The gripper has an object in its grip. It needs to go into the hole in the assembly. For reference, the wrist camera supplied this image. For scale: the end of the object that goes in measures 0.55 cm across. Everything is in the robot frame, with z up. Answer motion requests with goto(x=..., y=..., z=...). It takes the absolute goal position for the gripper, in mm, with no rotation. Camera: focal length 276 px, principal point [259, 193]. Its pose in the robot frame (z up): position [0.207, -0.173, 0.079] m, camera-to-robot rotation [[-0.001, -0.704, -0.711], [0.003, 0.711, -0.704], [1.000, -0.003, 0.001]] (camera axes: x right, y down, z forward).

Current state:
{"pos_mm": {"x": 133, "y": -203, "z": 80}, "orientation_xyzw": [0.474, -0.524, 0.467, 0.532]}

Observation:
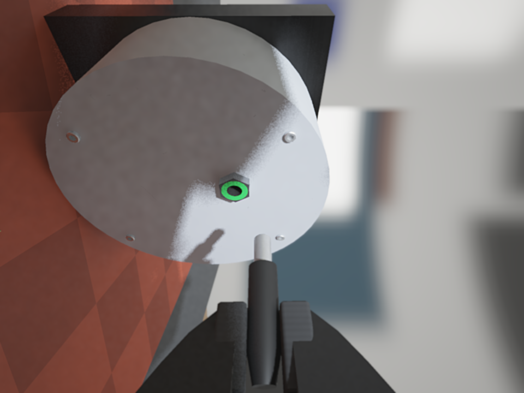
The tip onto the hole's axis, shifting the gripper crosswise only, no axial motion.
goto(x=133, y=-203, z=70)
